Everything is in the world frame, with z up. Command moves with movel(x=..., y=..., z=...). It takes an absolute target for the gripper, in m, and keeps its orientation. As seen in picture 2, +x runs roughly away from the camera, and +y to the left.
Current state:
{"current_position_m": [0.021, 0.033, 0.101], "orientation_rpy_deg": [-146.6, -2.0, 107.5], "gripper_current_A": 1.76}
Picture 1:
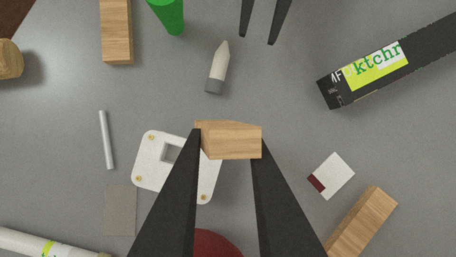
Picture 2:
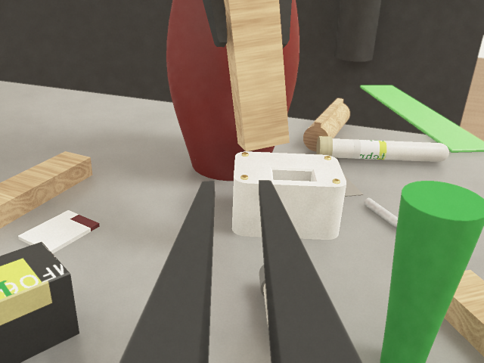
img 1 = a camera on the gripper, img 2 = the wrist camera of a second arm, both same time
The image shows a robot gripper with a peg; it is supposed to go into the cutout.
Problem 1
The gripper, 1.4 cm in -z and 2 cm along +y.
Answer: movel(x=0.021, y=0.053, z=0.087)
